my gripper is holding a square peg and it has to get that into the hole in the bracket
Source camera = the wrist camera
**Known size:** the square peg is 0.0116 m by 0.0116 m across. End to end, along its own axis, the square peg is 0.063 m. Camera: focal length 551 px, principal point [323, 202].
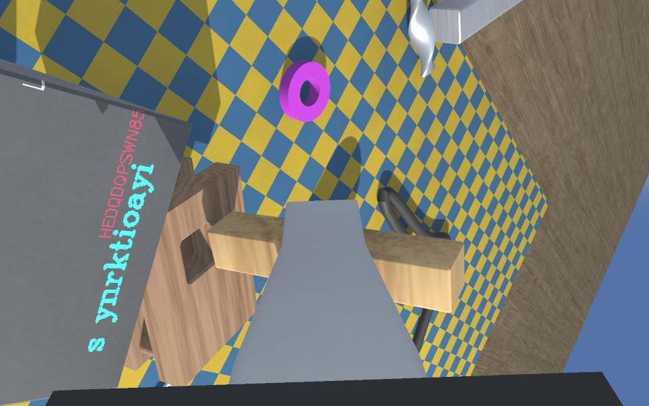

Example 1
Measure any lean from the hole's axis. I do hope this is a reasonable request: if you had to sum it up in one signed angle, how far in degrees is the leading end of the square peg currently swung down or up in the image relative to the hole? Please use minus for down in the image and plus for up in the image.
-3°
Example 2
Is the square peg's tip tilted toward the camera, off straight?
No.
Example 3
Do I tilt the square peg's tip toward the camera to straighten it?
Yes.
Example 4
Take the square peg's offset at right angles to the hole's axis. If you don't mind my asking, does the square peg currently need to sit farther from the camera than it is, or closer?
closer
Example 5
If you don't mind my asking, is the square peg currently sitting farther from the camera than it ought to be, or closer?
farther
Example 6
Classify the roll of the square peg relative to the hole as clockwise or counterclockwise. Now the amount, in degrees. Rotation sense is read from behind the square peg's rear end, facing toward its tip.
0°
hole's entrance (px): [200, 251]
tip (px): [223, 238]
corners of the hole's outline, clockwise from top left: [181, 243], [211, 220], [217, 259], [189, 283]
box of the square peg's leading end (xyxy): [207, 212, 238, 266]
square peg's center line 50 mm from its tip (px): [401, 267]
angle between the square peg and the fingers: 62°
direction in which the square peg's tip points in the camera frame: [-0.88, -0.10, 0.46]
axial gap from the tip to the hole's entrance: 3 mm
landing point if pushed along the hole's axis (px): [213, 236]
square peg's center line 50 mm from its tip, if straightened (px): [402, 282]
